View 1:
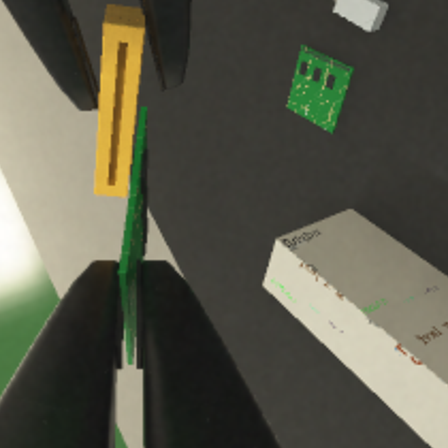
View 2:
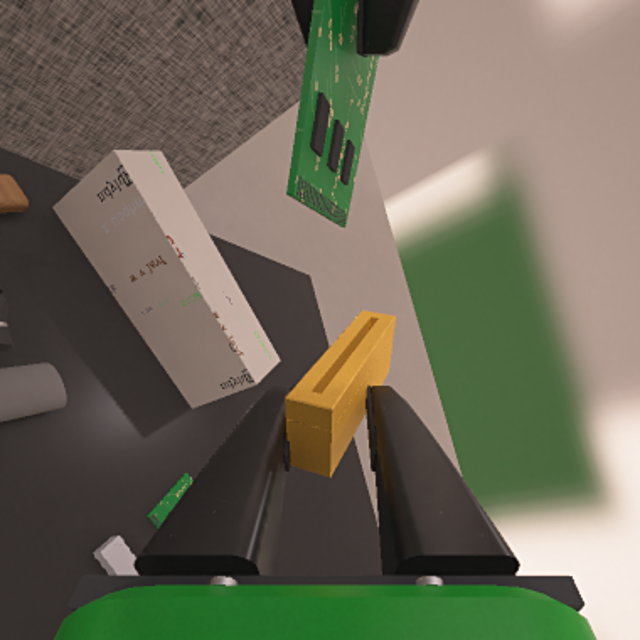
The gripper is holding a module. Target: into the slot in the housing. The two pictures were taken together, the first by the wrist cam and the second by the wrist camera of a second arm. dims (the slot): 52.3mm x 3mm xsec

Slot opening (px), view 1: [116, 120]
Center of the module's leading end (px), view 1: [144, 175]
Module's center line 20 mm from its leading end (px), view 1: [138, 229]
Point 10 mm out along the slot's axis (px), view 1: [115, 133]
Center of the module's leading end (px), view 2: [322, 215]
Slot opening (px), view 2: [350, 349]
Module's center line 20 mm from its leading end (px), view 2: [338, 126]
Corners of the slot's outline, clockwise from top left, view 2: [370, 316], [378, 318], [321, 393], [310, 391]
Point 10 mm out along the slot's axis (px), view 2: [352, 318]
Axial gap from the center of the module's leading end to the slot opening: 37 mm
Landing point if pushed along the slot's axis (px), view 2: [321, 343]
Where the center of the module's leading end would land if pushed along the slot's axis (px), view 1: [143, 122]
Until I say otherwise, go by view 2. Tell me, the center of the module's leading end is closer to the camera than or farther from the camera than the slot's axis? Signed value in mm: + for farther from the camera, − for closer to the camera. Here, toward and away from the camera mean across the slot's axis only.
3
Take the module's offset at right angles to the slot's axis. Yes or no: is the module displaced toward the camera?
No
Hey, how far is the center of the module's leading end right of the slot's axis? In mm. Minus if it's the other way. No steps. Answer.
-9
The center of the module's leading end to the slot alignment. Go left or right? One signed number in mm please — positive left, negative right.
-9
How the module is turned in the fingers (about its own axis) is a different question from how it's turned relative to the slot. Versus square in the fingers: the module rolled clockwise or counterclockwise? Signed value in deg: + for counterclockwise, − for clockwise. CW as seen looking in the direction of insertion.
0.9
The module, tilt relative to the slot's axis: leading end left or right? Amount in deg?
9.7° left
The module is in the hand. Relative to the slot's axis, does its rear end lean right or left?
Right
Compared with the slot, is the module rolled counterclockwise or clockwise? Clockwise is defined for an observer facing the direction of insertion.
Counterclockwise
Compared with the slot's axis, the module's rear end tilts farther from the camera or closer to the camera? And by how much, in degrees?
15.9° farther
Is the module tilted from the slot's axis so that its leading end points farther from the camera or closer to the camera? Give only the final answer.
Closer
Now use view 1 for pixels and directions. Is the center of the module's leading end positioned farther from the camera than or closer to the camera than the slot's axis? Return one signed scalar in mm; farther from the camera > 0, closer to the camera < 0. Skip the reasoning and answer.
0
